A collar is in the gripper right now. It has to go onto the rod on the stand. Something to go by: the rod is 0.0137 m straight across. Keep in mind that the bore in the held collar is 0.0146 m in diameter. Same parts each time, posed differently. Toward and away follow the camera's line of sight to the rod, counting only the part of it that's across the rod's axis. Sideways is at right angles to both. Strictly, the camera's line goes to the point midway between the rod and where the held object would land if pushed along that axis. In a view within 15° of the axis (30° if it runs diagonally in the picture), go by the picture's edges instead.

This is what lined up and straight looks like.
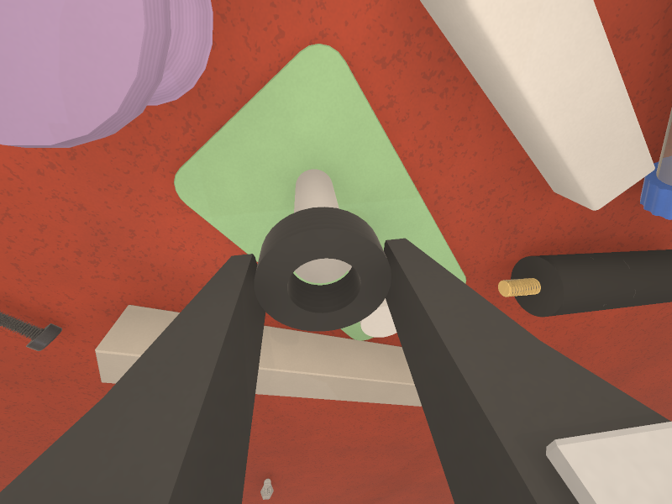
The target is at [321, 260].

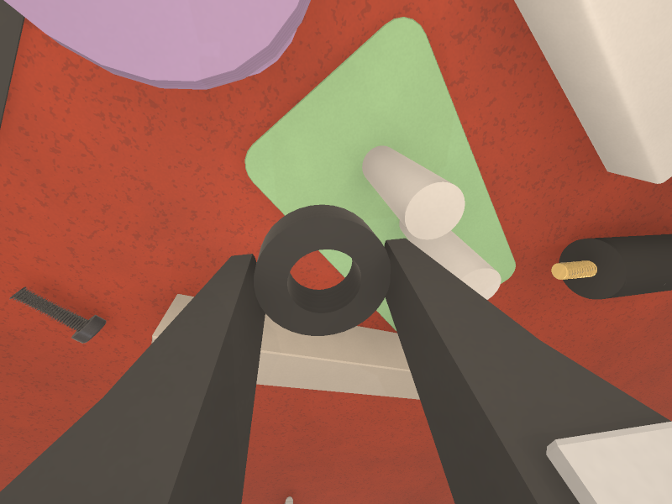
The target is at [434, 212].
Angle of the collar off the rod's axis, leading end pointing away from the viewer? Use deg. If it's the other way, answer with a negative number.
5
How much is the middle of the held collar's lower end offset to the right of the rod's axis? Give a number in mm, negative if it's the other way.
-27.5
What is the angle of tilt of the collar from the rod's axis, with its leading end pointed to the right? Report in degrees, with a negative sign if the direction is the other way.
-5
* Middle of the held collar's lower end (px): [320, 262]
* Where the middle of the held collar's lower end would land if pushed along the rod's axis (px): [320, 258]
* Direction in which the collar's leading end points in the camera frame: [-0.15, -0.42, 0.89]
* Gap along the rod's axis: 1.7 mm

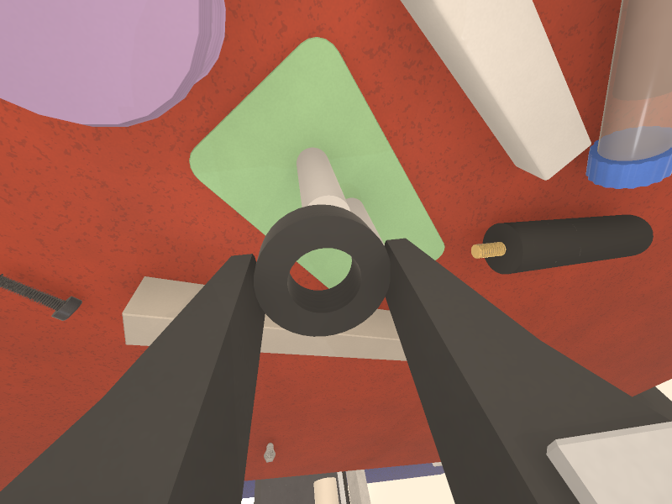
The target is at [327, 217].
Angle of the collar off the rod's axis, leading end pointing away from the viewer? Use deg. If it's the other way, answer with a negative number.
14
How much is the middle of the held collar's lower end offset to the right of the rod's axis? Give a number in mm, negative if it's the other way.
-4.3
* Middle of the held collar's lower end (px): [320, 262]
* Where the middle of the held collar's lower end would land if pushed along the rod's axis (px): [312, 219]
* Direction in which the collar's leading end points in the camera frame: [-0.16, -0.40, 0.90]
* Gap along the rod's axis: 19.3 mm

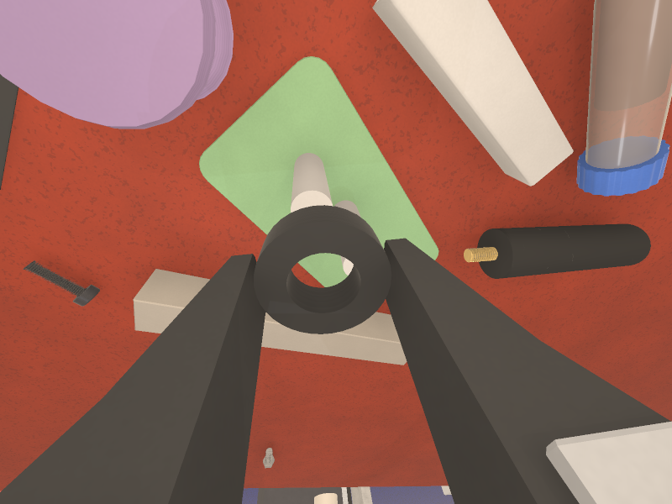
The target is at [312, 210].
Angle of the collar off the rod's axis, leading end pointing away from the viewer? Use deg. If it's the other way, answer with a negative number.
6
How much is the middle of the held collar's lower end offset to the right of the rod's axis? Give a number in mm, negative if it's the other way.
1.5
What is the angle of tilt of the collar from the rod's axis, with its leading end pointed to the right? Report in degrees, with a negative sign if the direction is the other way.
1
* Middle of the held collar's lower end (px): [322, 261]
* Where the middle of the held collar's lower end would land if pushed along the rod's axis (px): [316, 206]
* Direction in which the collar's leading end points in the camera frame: [-0.09, -0.49, 0.87]
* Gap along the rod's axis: 29.0 mm

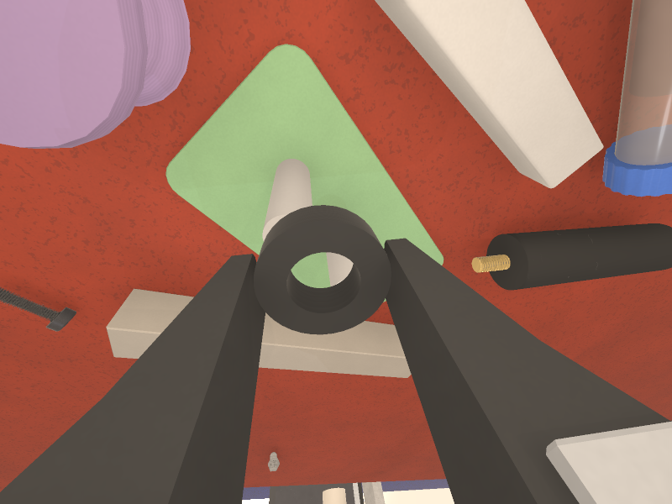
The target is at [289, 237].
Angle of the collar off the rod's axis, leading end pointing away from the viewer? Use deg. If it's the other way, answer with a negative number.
9
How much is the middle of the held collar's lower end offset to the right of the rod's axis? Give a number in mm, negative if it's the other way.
7.8
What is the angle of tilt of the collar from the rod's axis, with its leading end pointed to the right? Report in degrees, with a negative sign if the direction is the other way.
1
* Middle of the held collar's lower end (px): [321, 262]
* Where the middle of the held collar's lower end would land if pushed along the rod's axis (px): [318, 231]
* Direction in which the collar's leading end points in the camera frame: [-0.11, -0.48, 0.87]
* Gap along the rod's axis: 12.7 mm
